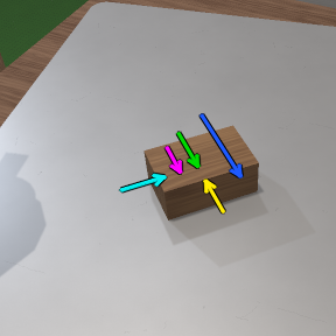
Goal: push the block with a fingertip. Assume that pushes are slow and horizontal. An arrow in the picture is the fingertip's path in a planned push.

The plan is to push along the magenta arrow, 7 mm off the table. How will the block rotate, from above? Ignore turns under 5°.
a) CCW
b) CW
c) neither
a
